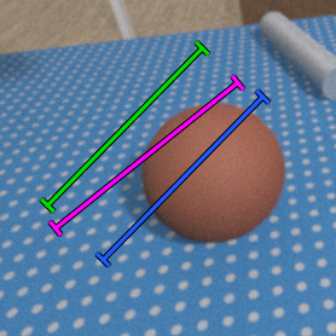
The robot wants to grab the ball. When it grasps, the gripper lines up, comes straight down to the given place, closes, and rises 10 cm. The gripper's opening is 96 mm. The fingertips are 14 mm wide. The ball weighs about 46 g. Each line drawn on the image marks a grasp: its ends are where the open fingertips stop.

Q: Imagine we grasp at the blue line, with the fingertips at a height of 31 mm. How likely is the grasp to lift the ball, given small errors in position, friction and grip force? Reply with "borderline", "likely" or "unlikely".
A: likely
